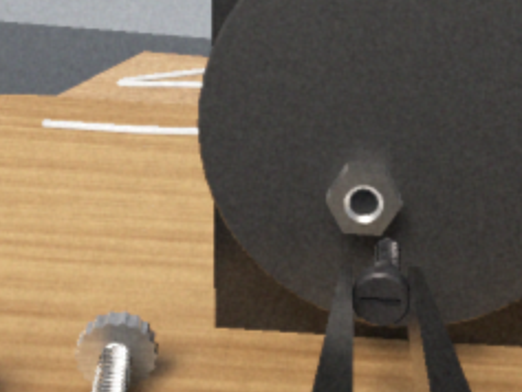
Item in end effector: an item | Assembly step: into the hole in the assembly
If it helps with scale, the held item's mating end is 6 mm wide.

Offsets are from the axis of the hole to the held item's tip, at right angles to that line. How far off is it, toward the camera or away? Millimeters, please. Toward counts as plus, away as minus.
-6.5 mm
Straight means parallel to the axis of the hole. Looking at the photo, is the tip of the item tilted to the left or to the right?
To the right.
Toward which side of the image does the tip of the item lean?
Right
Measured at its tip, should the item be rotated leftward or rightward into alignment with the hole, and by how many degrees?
Leftward, 3°
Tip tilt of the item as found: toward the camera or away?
As found, the tip is tilted 3° away from the camera.
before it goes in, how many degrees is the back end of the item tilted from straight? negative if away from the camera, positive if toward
+3°
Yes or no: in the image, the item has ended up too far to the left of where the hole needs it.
No
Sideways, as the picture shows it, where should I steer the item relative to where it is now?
Further left
